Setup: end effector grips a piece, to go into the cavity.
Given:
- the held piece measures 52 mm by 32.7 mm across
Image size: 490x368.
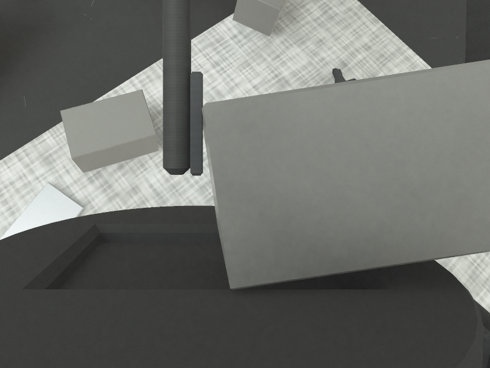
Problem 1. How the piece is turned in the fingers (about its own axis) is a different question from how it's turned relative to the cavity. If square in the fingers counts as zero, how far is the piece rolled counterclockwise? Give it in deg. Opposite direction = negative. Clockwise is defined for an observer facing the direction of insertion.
+0.4
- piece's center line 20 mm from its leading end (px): (335, 140)
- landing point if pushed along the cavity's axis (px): (345, 260)
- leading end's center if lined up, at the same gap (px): (204, 225)
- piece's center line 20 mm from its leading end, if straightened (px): (348, 138)
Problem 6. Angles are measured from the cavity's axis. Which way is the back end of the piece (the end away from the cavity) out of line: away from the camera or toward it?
Toward it
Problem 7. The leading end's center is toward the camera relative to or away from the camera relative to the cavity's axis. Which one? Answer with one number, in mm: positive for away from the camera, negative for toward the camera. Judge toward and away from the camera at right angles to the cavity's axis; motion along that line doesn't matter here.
-1.5
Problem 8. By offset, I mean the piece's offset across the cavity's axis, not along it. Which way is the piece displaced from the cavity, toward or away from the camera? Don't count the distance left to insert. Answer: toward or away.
toward
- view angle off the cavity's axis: 71.9°
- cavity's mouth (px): (204, 248)
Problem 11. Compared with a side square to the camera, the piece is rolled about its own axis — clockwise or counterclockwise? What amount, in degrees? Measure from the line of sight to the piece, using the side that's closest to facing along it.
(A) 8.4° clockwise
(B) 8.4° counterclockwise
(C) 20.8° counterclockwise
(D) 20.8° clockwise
C
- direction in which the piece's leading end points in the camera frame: [0.15, 0.98, 0.10]
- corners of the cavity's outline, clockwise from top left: (38, 284), (100, 225), (305, 225), (374, 284)
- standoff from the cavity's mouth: 5.3 mm
